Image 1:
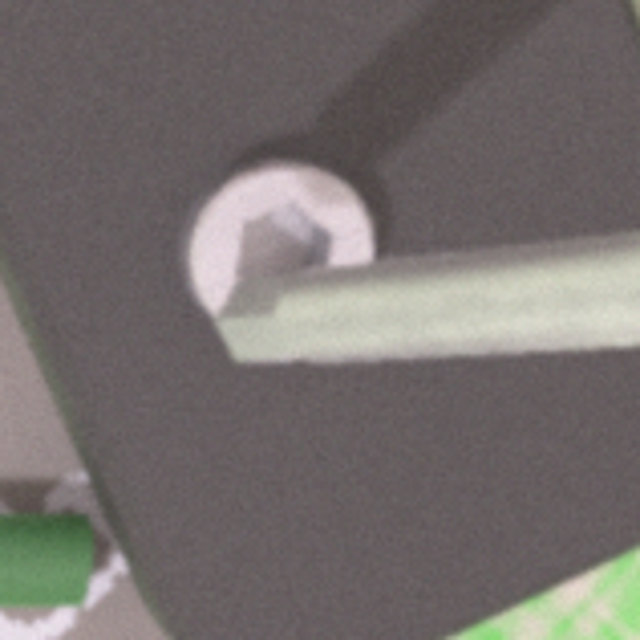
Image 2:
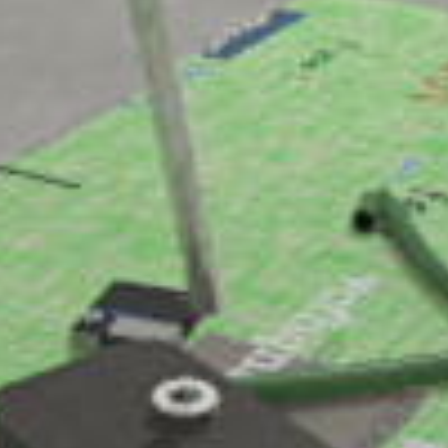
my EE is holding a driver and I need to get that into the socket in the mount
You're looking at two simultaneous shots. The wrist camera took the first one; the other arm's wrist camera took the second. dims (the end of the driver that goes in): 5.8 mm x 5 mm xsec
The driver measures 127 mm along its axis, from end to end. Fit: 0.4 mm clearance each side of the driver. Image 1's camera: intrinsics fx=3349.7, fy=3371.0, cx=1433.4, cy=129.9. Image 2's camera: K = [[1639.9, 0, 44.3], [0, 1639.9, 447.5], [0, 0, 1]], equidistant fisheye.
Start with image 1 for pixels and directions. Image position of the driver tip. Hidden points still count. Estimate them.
x=257, y=320
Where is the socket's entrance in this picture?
x=286, y=254
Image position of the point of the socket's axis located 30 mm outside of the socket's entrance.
x=391, y=310
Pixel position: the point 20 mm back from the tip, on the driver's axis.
x=393, y=309
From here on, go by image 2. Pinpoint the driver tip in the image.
x=207, y=309
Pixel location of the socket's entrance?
x=185, y=395
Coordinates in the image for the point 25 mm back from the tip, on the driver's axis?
x=185, y=197
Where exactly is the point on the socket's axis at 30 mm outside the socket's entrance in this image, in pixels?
x=183, y=246
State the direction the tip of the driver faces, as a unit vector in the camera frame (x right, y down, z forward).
[0.21, 0.71, 0.67]
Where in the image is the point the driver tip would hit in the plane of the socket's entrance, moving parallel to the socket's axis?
x=208, y=385
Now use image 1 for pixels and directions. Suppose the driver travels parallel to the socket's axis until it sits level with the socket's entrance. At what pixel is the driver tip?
x=209, y=289
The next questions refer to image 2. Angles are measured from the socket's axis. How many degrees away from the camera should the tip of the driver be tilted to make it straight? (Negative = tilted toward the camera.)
-11.4°
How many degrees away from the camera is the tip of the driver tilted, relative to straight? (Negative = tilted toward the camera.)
11.4°
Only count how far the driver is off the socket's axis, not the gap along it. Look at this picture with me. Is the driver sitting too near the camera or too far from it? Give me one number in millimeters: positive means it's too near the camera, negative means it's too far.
-3.4 mm
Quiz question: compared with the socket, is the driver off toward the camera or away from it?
Away from it
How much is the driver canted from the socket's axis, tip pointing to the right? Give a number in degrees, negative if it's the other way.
8.5
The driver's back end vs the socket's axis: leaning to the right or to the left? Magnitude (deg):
Left, 8.5°
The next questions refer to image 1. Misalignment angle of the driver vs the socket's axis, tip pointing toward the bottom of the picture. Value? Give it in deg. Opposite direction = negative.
8.2
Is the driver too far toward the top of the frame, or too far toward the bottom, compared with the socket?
Too far toward the bottom
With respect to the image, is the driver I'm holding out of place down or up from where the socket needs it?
down
